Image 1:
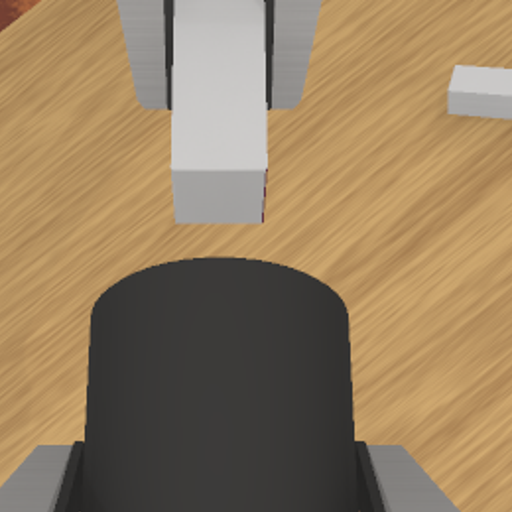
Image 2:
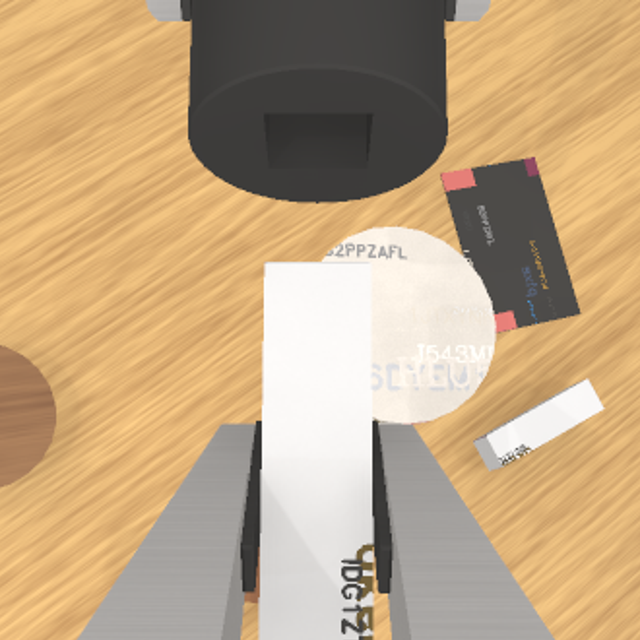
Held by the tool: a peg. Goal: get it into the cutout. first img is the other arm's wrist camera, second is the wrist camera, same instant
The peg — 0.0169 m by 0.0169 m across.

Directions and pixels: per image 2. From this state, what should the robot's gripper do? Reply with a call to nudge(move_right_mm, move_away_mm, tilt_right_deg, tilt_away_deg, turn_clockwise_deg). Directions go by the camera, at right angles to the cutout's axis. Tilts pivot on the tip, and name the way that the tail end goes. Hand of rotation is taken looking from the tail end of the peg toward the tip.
nudge(0.0, 0.0, 0, 0, 0)
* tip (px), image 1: [219, 198]
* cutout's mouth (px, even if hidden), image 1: [219, 322]
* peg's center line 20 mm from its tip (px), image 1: [219, 108]
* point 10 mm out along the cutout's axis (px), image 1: [219, 271]
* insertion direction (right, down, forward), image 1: [0.00, 0.95, -0.32]
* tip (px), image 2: [317, 280]
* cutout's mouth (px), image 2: [318, 142]
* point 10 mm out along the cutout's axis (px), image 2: [317, 196]
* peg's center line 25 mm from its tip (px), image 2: [317, 426]
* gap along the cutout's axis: 0.0252 m
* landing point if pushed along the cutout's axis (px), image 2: [318, 142]
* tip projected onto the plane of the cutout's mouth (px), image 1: [219, 322]
